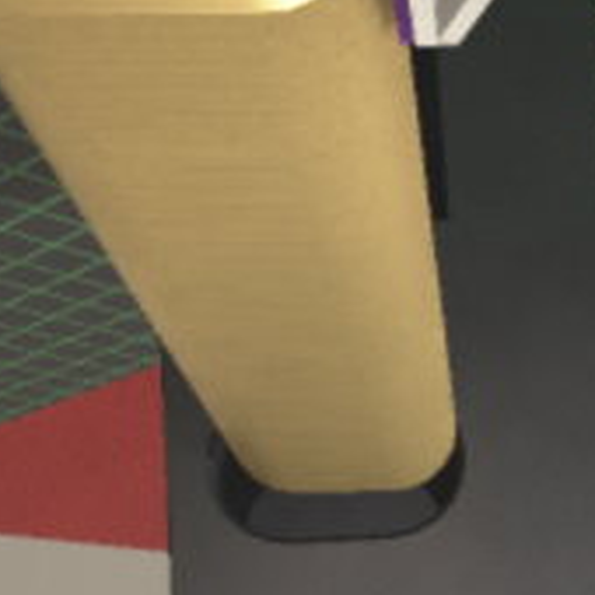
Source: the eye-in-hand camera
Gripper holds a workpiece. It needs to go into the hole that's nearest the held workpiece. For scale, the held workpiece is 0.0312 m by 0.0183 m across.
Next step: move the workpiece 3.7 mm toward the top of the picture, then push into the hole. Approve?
Not yet. That move goes the wrong way. Swing the workpiece's tail end 6 degrees to the right and 4 degrees toward the bottom of the picture, pivoting on its tip. Twist it 3 degrees anticlockwise, as seen from its tail end. Move the workpiece 3.7 mm toward the bottom of the picture. Then push it straight in.
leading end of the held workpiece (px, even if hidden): [345, 431]
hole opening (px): [336, 459]
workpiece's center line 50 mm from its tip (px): [288, 276]
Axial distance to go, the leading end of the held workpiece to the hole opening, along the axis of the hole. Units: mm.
Can't tell exactly from nearly end-on: about 0 to 7 mm. A look from the side would settle it.
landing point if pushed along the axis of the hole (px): [345, 434]
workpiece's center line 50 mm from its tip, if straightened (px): [335, 307]
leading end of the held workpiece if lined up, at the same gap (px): [336, 456]
